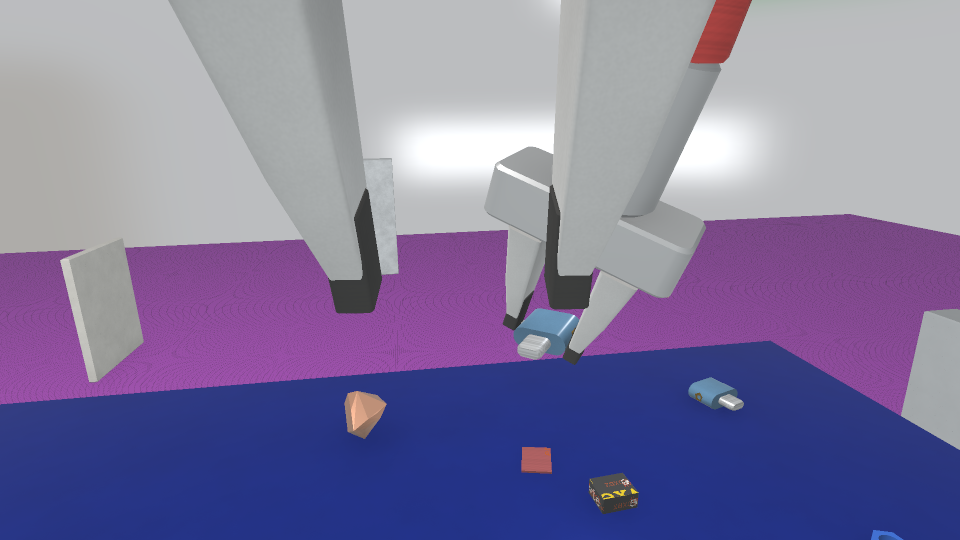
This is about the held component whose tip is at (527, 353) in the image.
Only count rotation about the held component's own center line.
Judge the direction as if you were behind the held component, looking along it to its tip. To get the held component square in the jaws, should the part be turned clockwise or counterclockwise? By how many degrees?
22° counterclockwise
